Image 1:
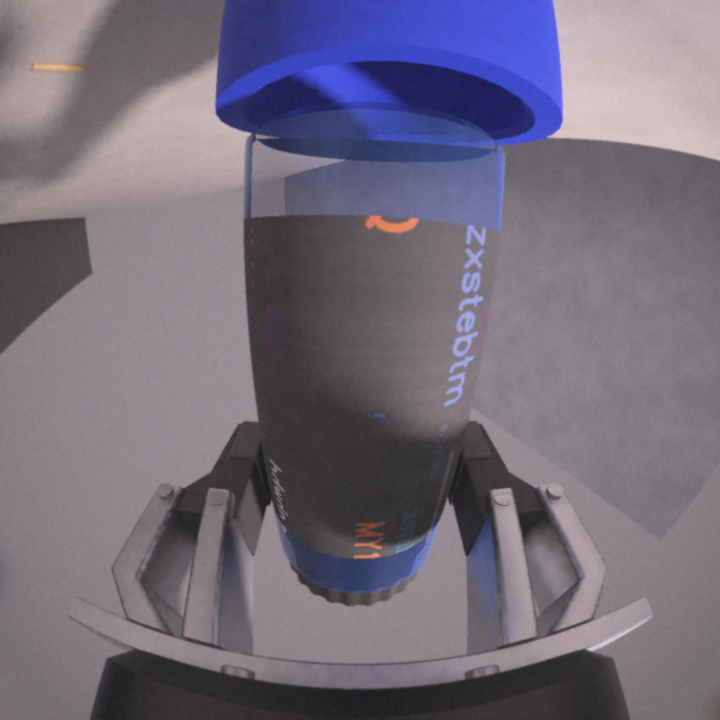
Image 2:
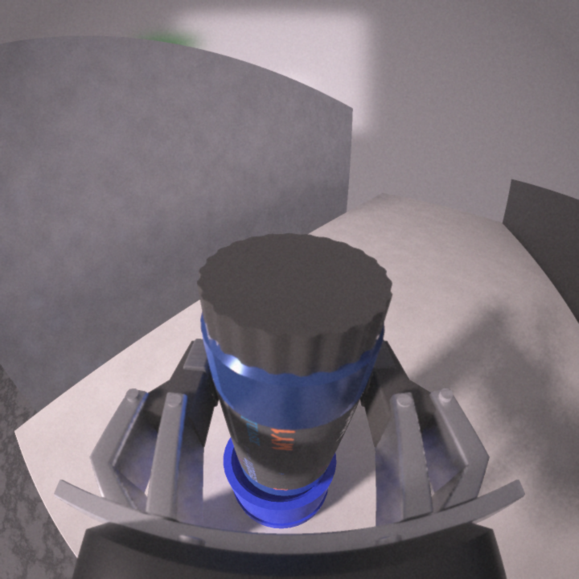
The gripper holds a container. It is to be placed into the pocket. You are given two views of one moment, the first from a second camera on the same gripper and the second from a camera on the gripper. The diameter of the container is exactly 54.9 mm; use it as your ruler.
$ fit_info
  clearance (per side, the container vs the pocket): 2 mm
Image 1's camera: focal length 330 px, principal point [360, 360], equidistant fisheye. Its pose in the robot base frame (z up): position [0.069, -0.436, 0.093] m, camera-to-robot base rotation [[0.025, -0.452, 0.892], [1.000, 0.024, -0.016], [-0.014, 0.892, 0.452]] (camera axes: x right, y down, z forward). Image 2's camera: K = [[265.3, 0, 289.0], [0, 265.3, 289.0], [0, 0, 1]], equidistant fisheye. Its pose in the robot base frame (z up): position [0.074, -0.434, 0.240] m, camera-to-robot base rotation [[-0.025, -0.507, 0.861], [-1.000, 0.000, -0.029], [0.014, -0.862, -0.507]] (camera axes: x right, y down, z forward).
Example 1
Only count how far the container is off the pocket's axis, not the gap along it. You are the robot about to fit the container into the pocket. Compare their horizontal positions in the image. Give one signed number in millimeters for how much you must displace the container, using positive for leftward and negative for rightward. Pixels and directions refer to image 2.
+2.9 mm

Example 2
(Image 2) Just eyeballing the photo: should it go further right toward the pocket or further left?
It should go further left.

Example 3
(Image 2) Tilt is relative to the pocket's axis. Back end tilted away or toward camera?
toward

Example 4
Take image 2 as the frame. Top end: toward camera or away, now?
toward

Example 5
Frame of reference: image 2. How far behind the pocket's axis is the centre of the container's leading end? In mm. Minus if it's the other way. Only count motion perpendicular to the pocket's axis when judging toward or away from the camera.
-1.5

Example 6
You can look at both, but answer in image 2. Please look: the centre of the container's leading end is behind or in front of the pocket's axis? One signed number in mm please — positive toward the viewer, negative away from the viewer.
1.5
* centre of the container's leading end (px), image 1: [375, 141]
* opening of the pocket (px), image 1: [388, 116]
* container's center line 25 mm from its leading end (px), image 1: [370, 250]
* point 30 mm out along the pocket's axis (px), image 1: [385, 242]
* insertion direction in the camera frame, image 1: [0.01, -0.89, -0.45]
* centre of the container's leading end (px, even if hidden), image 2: [284, 455]
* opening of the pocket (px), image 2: [279, 457]
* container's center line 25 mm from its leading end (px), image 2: [285, 440]
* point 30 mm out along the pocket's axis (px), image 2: [278, 437]
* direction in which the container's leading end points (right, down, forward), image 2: [-0.04, 0.83, 0.55]
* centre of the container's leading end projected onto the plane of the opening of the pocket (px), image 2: [284, 459]
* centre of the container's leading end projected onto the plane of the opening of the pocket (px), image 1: [375, 114]

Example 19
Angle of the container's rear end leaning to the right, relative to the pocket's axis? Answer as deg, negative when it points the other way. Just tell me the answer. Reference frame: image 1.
-1.2

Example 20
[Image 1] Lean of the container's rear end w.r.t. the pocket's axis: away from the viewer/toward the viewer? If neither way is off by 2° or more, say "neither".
toward

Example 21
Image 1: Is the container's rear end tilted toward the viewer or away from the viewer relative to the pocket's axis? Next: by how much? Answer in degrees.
toward, 3.1°
